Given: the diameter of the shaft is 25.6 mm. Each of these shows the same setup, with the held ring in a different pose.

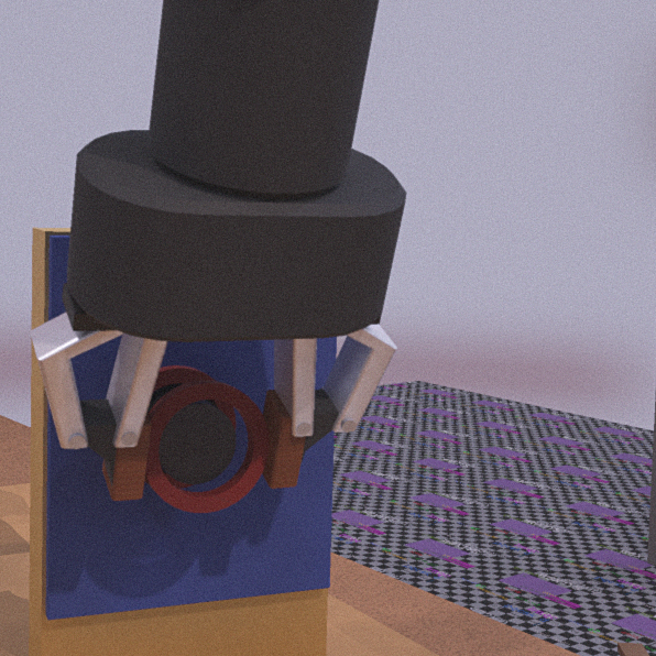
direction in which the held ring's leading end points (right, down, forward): [-0.37, -0.08, 0.92]

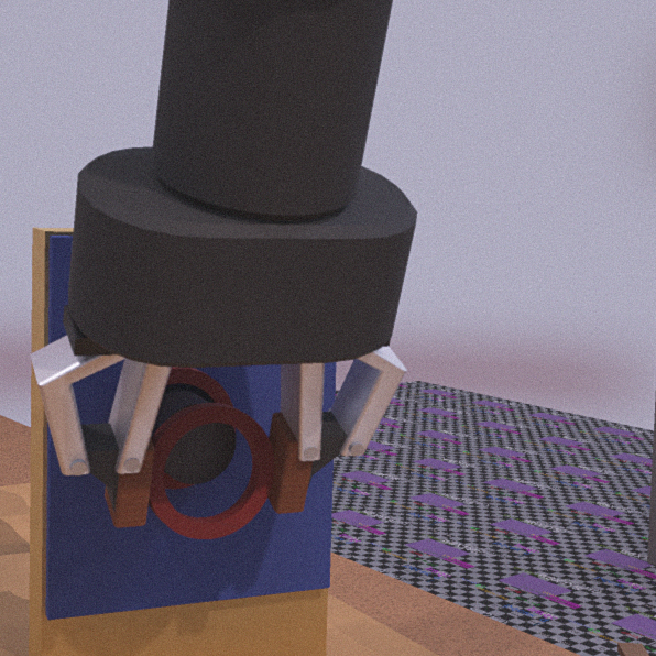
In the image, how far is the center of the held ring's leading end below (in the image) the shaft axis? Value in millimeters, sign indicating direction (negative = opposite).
5
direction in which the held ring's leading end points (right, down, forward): [-0.42, -0.08, 0.90]

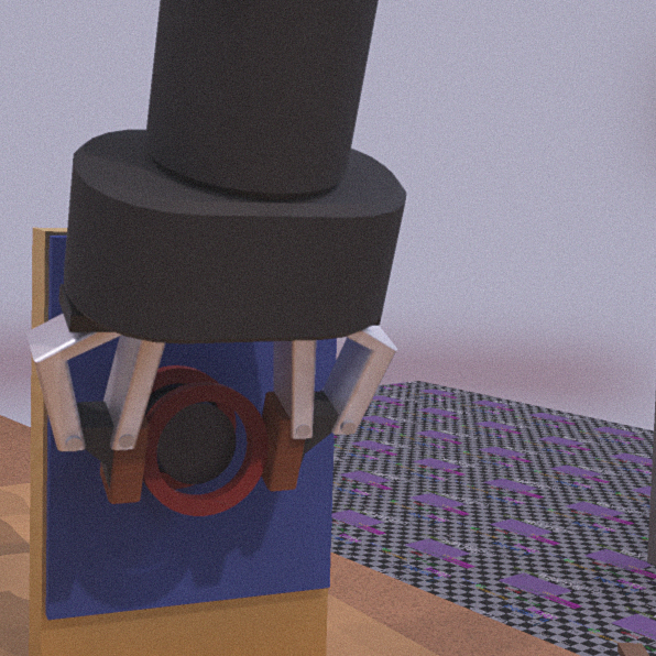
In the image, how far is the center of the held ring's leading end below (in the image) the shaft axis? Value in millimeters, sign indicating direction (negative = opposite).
0
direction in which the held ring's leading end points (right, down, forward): [-0.37, -0.08, 0.93]

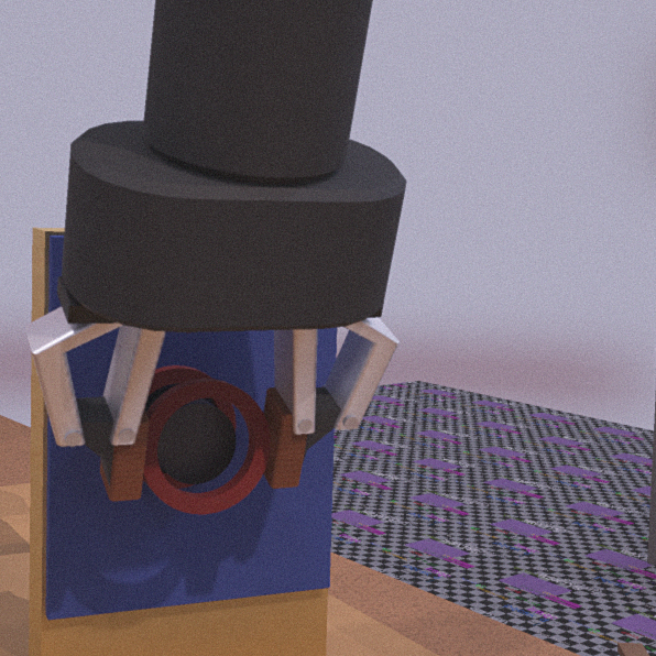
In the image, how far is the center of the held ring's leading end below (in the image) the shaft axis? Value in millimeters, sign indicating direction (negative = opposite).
-2
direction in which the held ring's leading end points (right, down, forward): [-0.37, -0.07, 0.93]

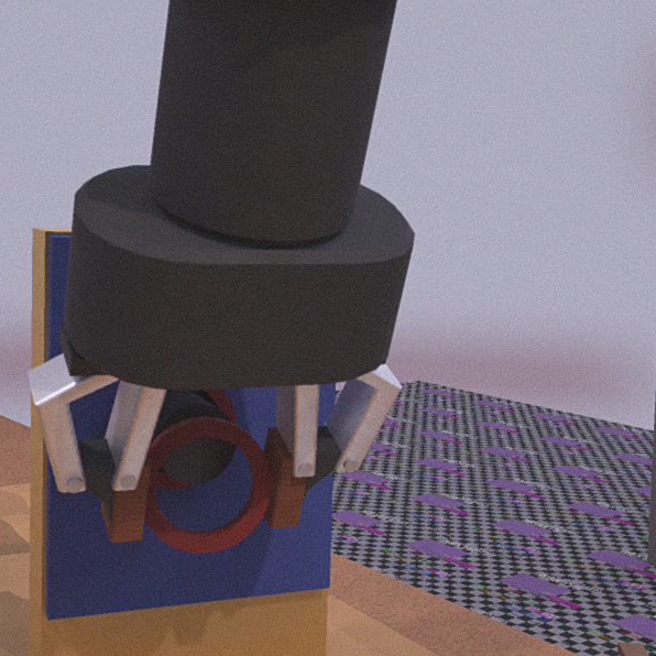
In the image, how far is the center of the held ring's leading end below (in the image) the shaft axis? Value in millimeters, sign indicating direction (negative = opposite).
10
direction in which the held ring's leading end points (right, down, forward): [-0.24, -0.07, 0.97]

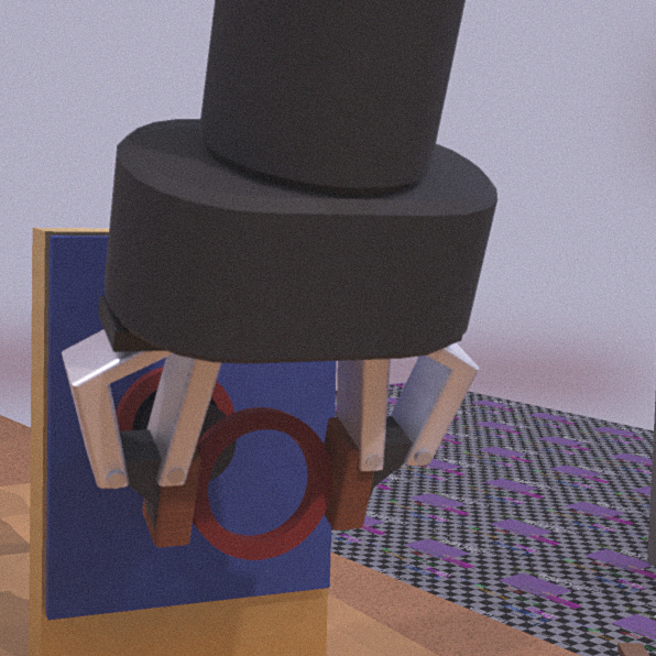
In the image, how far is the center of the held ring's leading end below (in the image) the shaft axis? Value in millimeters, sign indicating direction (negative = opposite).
-1
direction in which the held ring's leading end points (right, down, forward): [-0.37, -0.08, 0.92]

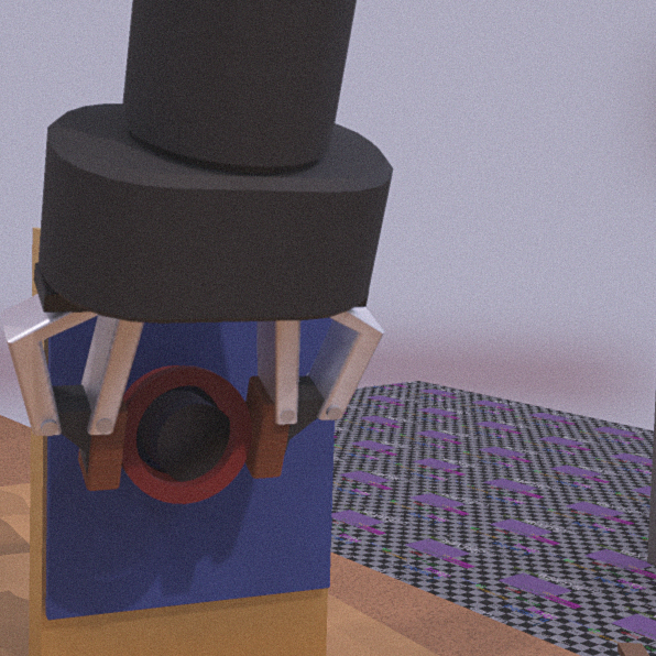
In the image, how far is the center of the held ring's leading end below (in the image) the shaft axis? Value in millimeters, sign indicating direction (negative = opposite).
-7
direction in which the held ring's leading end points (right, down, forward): [-0.37, -0.08, 0.93]

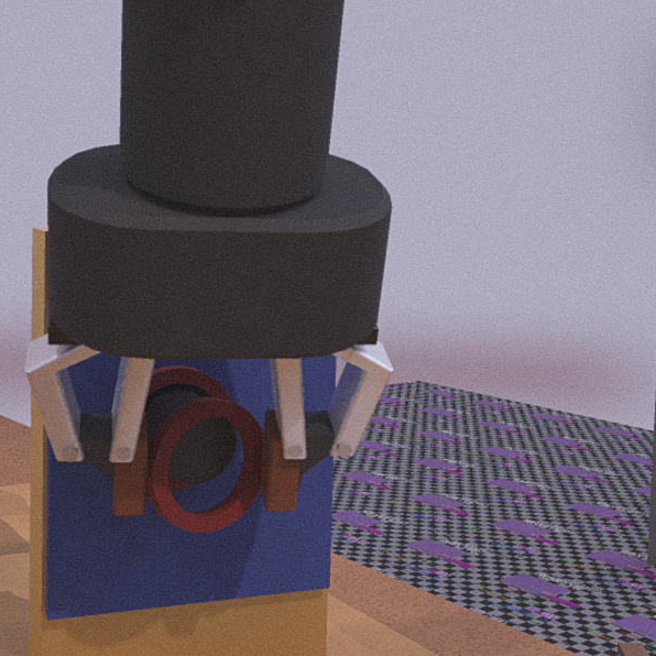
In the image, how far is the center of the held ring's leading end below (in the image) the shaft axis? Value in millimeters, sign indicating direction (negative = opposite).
4
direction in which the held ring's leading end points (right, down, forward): [-0.60, -0.08, 0.80]
